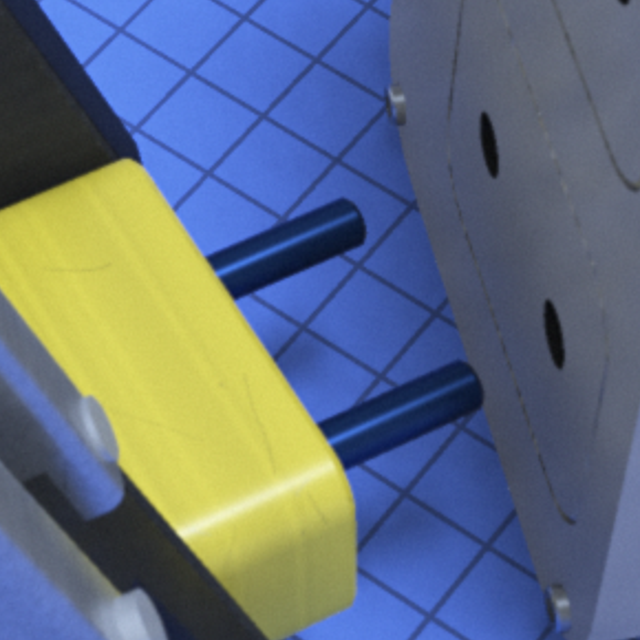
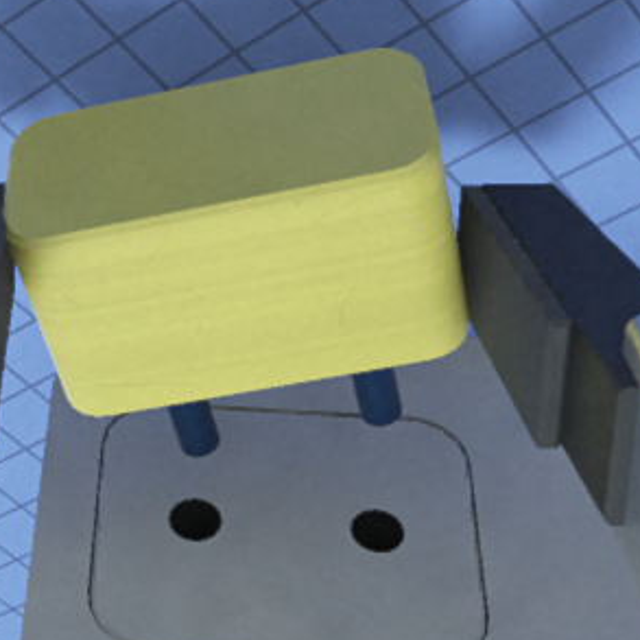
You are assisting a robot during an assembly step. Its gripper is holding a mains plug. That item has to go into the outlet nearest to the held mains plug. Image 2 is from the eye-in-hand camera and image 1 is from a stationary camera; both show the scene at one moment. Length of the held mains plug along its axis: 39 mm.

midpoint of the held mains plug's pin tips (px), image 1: (414, 298)
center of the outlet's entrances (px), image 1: (520, 237)
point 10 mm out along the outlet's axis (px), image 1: (399, 258)
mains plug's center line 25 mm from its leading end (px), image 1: (138, 421)
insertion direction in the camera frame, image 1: [0.98, -0.16, 0.13]
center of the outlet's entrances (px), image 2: (286, 525)
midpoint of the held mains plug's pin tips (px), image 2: (290, 429)
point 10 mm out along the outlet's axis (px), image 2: (294, 464)
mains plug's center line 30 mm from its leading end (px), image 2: (231, 213)
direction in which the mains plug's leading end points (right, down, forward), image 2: [0.25, 0.74, 0.62]
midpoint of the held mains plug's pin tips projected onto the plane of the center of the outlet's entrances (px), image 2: (284, 481)
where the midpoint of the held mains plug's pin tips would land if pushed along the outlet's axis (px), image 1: (514, 281)
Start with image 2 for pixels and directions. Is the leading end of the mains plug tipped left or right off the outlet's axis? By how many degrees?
right, 15 deg
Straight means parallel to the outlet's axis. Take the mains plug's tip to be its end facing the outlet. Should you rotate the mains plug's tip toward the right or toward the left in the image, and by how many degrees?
Toward the left, 15°
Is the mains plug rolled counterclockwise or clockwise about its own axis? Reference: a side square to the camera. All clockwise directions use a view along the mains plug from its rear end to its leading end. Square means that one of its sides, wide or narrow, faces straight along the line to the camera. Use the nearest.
clockwise
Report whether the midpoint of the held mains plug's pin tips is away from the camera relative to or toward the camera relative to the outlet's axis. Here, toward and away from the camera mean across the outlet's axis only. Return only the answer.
away
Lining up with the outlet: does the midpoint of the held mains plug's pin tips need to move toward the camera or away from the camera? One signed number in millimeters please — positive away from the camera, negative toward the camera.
-6
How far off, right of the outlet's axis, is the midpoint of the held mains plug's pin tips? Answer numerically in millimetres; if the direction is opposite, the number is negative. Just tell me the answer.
-1
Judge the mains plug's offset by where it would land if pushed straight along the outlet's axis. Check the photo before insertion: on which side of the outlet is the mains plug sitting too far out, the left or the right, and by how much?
The left, 1 mm
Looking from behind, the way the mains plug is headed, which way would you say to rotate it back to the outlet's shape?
Clockwise.
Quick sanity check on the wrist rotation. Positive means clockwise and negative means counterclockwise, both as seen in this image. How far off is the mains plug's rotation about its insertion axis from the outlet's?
-4°
